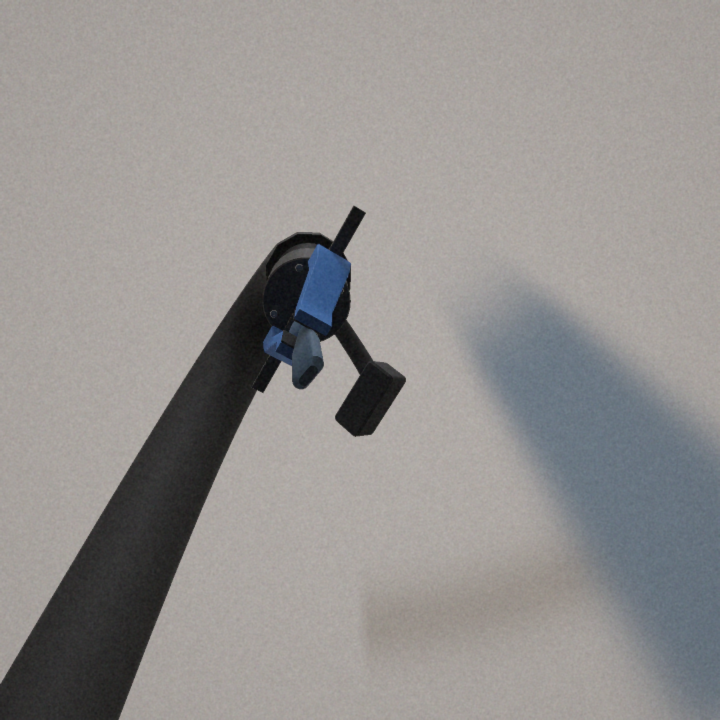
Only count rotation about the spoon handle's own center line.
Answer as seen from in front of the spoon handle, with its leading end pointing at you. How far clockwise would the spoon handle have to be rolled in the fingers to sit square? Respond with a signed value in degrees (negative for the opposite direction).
-10

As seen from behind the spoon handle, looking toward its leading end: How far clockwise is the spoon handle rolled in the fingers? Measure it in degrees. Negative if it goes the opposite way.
-10

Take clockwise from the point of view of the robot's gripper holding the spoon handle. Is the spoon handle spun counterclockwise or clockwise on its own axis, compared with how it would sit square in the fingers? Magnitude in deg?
counterclockwise, 10°
